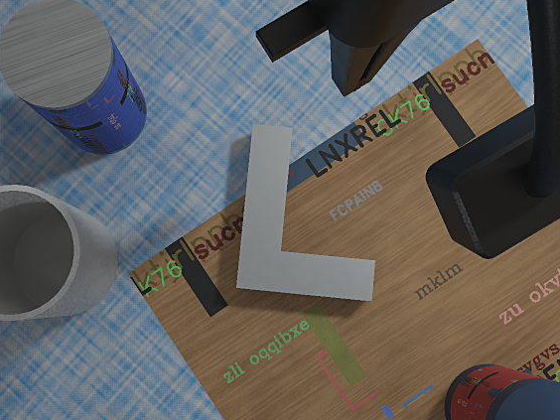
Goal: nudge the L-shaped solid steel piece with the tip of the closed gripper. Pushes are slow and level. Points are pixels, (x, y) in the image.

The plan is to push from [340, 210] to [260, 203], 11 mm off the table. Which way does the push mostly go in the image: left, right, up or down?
left

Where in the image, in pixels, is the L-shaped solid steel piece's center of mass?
[286, 233]

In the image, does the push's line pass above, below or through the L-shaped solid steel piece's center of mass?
Above it

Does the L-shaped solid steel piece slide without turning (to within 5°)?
No
